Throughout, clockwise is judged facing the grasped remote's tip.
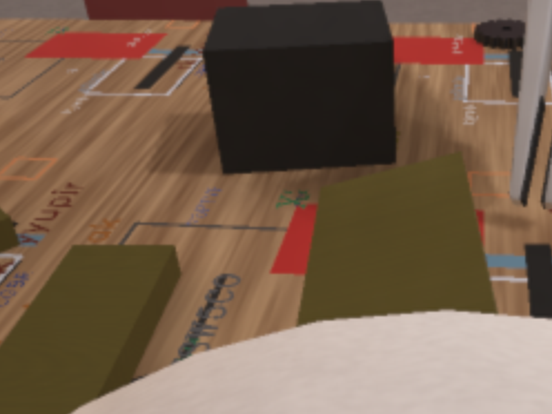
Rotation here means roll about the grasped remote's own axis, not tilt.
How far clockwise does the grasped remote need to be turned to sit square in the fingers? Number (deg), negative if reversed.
-16
